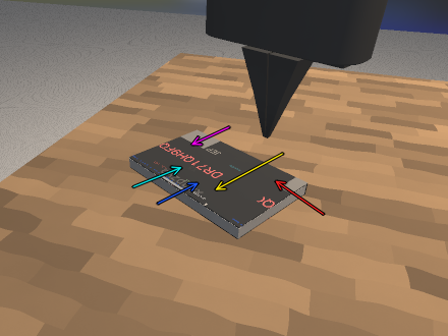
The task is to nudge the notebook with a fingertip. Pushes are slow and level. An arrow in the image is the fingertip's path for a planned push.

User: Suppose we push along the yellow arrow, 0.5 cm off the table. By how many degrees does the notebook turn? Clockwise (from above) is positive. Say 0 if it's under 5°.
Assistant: 24
